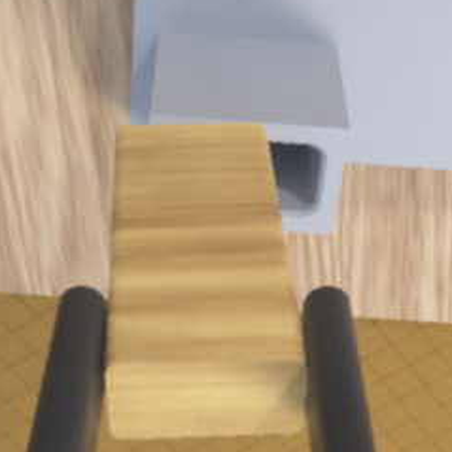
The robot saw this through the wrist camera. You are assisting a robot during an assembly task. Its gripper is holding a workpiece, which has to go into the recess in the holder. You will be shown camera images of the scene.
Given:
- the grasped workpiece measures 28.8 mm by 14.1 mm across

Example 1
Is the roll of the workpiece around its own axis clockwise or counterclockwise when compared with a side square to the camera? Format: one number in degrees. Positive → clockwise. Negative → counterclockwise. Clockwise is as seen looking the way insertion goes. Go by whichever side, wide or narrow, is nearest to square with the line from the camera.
+2
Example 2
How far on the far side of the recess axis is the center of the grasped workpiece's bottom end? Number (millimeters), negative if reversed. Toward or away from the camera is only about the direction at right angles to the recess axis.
-11.3
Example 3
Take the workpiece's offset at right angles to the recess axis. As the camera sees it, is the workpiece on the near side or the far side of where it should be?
the near side
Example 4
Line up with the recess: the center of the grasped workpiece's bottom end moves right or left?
right
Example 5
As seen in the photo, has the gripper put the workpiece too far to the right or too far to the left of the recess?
It has put it too far to the left.
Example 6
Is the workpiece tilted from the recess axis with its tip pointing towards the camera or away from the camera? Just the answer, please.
away
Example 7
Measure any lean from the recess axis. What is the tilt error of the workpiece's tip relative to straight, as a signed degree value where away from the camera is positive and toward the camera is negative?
+2°
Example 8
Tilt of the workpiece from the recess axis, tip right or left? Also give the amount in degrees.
3° left
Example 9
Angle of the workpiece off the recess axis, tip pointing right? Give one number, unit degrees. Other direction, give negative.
-3
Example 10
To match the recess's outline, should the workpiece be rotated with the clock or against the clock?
with
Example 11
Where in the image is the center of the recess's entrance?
(244, 176)
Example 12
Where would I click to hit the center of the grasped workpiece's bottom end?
(191, 156)
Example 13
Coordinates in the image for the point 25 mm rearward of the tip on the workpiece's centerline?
(195, 223)
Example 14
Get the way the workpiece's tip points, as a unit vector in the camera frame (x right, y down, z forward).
[-0.05, -0.54, 0.84]
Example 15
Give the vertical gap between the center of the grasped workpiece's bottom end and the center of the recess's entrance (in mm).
11.5
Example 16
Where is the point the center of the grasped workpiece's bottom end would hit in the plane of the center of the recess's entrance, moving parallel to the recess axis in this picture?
(193, 127)
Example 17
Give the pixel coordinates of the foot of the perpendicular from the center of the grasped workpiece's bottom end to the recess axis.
(245, 206)
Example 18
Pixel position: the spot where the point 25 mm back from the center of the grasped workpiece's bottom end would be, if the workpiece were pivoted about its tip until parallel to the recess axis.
(187, 228)
